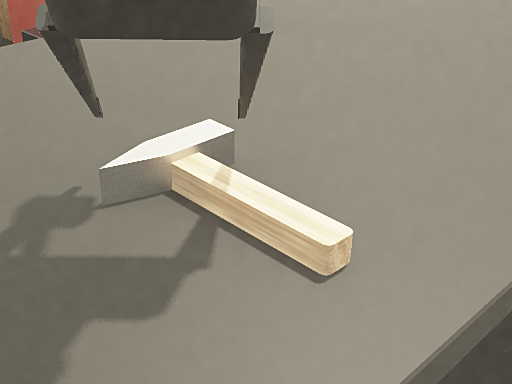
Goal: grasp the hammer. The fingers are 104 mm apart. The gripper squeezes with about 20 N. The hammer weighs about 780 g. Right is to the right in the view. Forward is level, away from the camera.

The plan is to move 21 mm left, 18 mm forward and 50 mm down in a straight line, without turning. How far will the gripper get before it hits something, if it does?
About 41 mm
